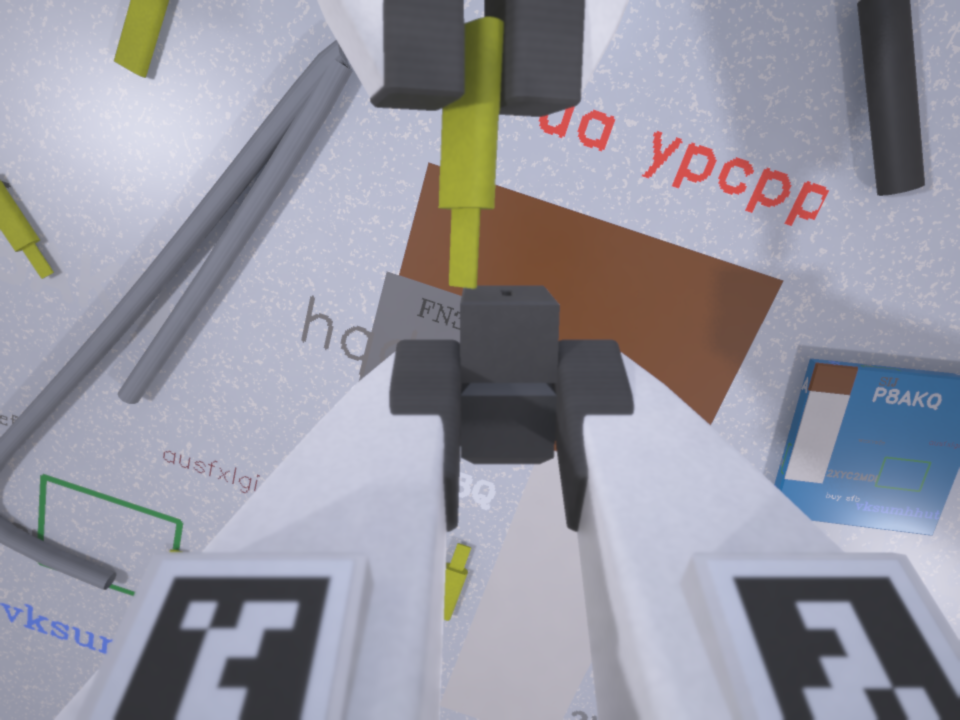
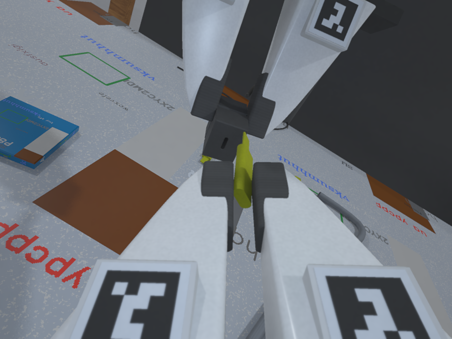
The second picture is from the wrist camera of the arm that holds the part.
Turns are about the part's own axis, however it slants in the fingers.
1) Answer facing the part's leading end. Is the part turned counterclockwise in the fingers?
No
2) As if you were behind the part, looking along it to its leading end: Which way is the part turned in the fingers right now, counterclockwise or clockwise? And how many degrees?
24.1° counterclockwise
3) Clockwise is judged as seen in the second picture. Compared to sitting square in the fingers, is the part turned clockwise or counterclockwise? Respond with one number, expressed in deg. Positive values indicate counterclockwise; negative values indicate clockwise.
+24.1
